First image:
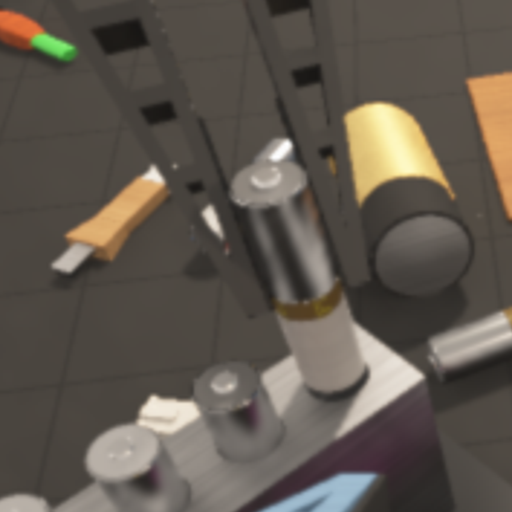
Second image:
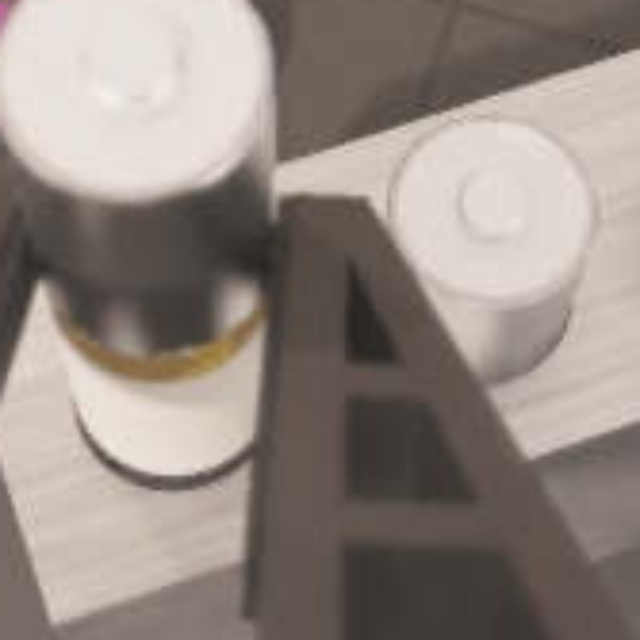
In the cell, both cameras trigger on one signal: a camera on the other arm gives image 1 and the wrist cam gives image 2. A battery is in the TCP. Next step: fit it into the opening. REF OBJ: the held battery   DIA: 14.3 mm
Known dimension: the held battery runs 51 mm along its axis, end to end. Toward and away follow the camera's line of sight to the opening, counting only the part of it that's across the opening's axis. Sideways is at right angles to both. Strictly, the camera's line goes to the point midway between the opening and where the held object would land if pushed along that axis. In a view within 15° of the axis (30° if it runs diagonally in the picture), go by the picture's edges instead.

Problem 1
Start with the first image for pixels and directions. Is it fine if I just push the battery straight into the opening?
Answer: Yes. It's lined up and straight, so push it straight in.
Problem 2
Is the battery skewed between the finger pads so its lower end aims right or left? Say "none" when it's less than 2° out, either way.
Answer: none
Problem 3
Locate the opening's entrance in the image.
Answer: [337, 377]
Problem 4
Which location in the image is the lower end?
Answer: [333, 369]
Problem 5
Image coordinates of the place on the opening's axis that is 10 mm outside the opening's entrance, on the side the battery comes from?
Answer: [326, 345]
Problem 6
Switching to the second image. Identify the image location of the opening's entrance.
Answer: [174, 392]
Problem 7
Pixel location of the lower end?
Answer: [174, 380]
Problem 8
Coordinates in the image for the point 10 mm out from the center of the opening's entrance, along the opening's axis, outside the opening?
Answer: [167, 348]
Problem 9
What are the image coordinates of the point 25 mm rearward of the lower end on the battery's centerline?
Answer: [157, 252]
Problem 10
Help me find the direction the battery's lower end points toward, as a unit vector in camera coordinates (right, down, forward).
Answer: [-0.03, 0.36, 0.93]
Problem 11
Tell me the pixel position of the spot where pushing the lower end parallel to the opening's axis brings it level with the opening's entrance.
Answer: [176, 392]
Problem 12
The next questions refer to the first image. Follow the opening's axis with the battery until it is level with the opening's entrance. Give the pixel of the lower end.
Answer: [336, 377]
